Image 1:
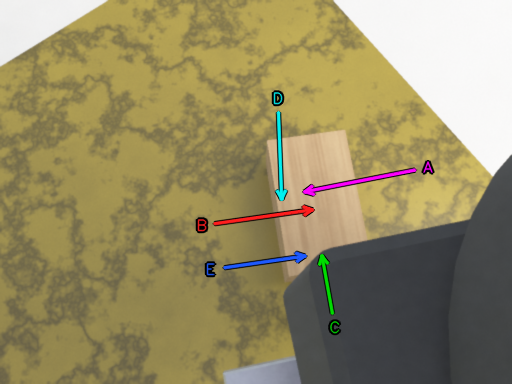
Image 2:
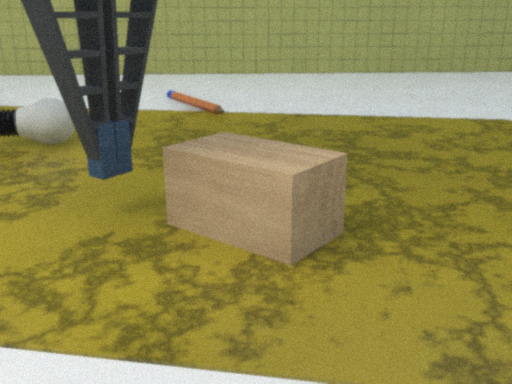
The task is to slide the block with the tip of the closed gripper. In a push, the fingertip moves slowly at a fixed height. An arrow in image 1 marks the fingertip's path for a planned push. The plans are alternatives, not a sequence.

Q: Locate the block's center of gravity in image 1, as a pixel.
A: (313, 208)

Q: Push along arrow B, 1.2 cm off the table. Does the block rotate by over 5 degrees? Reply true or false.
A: false

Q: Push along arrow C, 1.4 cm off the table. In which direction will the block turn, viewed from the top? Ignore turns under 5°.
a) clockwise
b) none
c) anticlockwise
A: b
